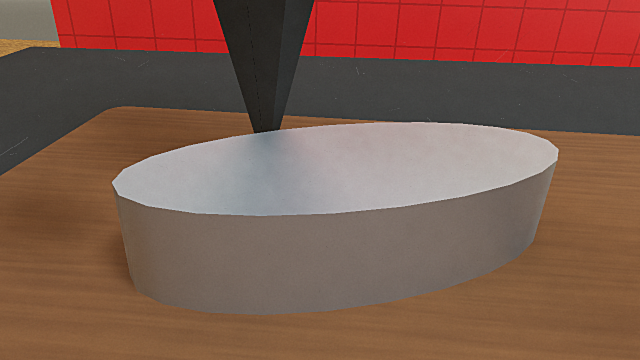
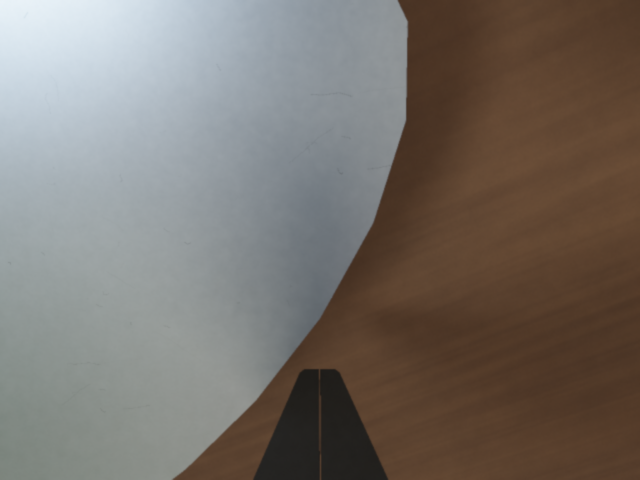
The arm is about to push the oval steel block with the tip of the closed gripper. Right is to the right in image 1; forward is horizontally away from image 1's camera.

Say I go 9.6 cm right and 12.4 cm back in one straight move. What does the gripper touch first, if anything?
The oval steel block
